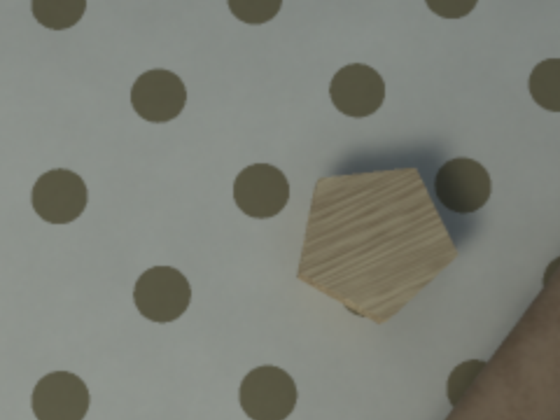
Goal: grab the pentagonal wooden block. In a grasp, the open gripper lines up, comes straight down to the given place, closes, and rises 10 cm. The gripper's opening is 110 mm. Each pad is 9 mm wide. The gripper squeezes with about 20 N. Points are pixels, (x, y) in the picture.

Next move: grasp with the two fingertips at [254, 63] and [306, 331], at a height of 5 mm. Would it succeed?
No
